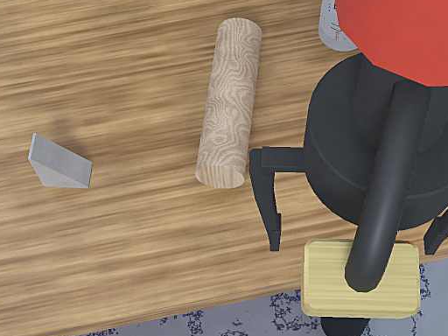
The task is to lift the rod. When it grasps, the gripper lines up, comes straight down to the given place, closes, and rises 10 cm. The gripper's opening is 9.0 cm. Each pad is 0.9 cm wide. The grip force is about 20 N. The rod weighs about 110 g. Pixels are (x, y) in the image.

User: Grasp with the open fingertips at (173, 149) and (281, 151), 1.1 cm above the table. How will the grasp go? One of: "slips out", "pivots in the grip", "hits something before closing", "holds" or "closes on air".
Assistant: holds
